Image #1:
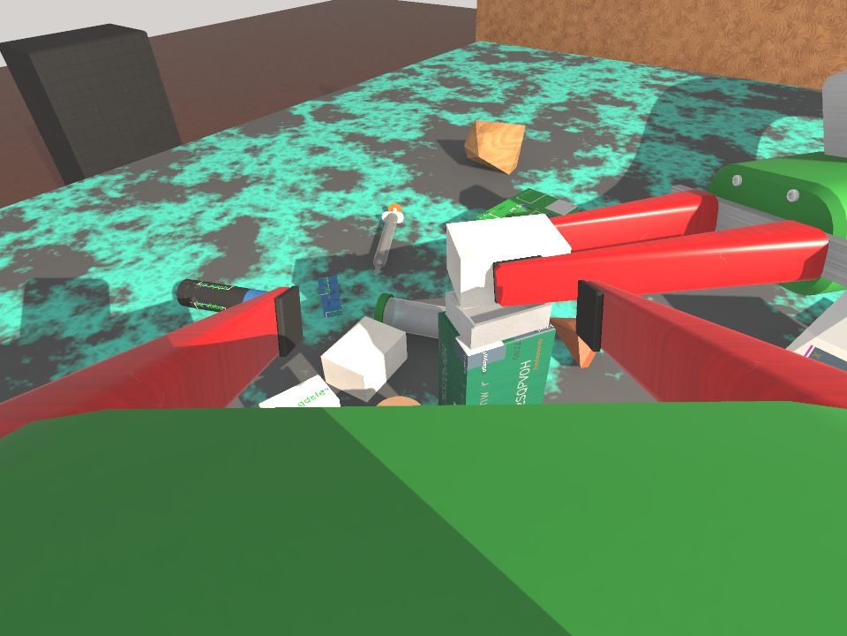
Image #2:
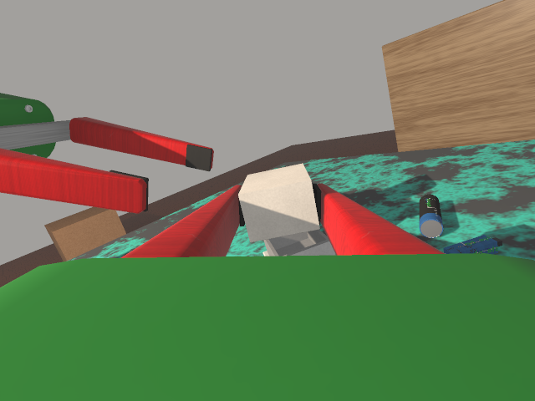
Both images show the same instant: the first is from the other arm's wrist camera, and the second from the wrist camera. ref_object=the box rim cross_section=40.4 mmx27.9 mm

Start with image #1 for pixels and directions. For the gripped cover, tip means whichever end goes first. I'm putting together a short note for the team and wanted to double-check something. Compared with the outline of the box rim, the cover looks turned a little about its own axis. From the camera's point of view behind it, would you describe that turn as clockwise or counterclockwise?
Clockwise
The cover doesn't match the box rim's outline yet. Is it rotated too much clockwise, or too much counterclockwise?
It's rotated too much clockwise.
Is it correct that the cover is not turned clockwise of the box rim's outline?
No
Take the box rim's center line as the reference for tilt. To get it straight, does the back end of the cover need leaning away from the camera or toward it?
Toward the camera
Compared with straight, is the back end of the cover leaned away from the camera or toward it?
Away from the camera
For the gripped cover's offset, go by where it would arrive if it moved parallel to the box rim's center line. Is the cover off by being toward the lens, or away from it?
Toward the lens, 1.9 mm.
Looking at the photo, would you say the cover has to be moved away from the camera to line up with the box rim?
Yes
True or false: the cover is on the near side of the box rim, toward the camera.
True
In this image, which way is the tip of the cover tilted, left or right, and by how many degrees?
Right, 2 degrees
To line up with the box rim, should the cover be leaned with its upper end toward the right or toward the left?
Its upper end should be leaned toward the right.
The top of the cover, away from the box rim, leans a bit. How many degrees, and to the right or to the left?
2° to the left
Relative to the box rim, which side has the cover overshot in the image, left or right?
Right
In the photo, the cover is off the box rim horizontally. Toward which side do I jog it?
The left side
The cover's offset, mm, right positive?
1.7 mm
